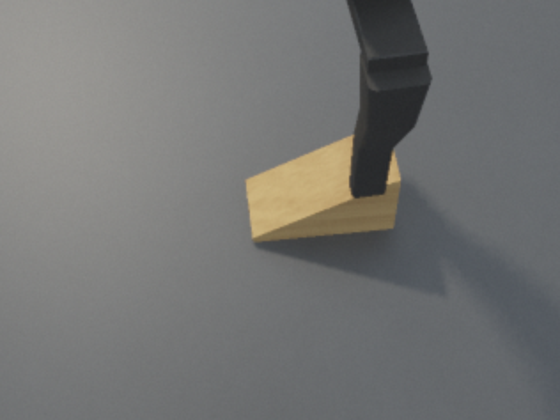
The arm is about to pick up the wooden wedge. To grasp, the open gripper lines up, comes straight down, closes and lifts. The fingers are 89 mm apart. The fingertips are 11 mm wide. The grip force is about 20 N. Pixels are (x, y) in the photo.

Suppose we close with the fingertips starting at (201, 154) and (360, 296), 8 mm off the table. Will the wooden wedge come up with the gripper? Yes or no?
No
